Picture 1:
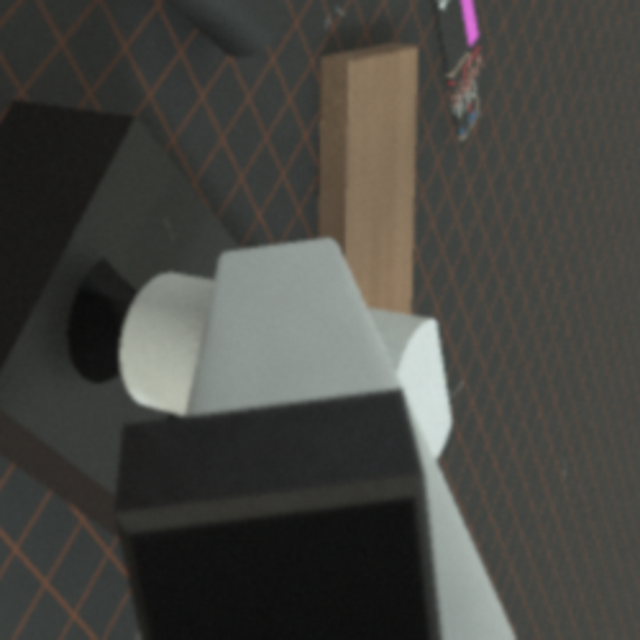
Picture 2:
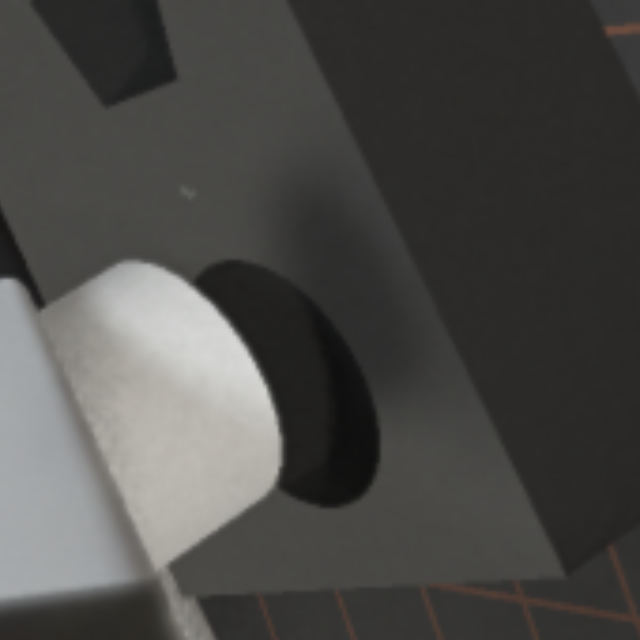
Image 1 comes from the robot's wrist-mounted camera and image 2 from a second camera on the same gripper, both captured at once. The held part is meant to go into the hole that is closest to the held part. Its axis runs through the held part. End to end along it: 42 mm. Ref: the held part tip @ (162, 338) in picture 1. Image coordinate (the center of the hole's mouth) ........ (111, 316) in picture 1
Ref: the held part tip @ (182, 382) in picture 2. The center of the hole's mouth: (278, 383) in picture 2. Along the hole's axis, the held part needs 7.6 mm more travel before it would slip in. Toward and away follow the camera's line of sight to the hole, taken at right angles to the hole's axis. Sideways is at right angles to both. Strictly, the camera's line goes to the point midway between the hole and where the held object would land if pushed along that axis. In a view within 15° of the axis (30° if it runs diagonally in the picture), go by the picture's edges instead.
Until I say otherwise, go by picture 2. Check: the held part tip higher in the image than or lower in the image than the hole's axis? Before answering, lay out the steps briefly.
Tip at (182, 382), hole at (278, 383)
Gap along the axis ≈ 7.6 mm
Pushed straight in, it lands at (257, 338)
Its miss has a component of 49.4 px up in the image
Scale that way ≈ 14.25 px/mm
Offset = 49.4 / 14.25 = 3.5 mm
=> higher

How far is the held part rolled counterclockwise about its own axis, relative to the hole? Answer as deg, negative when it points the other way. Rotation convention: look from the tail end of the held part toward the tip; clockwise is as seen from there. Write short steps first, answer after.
Across its tip, its midline runs from (165, 270) to (199, 490)
Matched to the hole, that would run from (121, 263) to (244, 503)
So it's rolled about 30° clockwise
=> -30

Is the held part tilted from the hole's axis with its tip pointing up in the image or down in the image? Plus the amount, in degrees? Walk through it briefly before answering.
Tip at (182, 382)
10 mm back along its center line: (78, 449)
If it were straight, that would be at (77, 444)
The difference has a component of 5.2 px down in the image
At about 14.96 px/mm, that's 5.2 / 14.96 = 0.3 mm
Its tail end leans asin(0.3 / 10) = 2° that way, so its tip points up in the image
=> up, 2°
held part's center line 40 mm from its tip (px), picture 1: (412, 393)
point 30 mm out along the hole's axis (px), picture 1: (285, 362)
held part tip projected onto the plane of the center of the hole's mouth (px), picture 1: (122, 328)

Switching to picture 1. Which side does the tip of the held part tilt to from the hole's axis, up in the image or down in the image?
down

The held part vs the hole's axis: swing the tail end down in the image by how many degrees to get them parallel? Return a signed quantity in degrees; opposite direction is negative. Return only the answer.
+2

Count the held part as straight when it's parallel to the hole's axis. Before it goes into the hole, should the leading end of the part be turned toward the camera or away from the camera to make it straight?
toward
